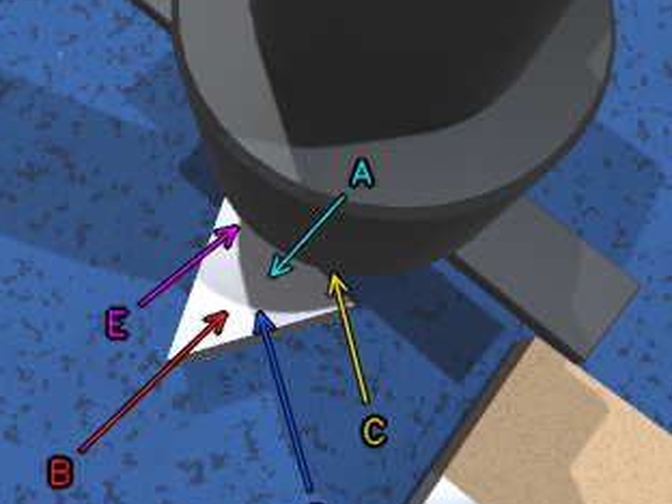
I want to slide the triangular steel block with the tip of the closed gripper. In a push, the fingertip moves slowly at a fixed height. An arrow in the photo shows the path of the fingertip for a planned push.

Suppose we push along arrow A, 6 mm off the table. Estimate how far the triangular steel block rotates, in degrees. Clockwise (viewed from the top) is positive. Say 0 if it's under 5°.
0
